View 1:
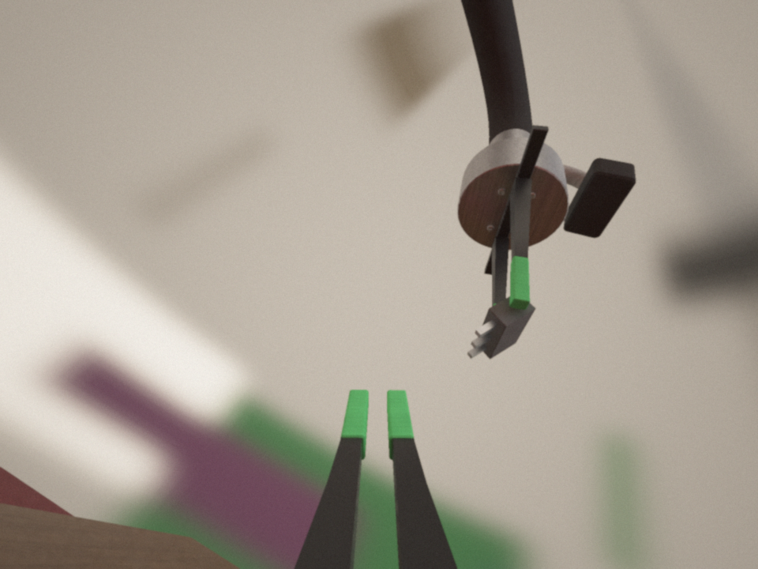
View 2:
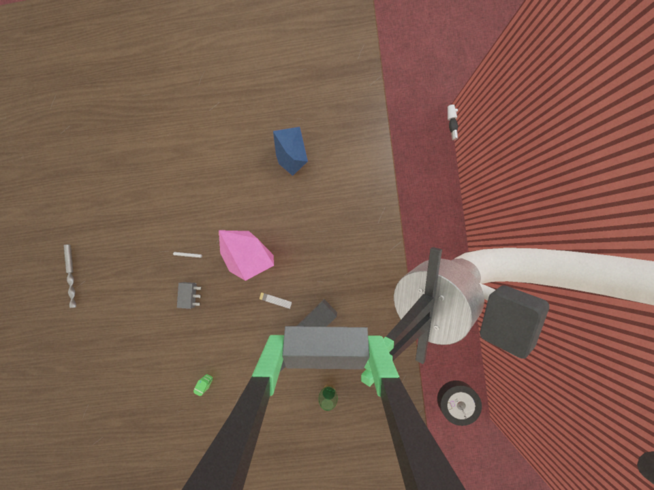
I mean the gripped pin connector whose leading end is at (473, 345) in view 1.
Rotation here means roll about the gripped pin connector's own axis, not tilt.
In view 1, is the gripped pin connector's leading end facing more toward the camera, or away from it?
toward
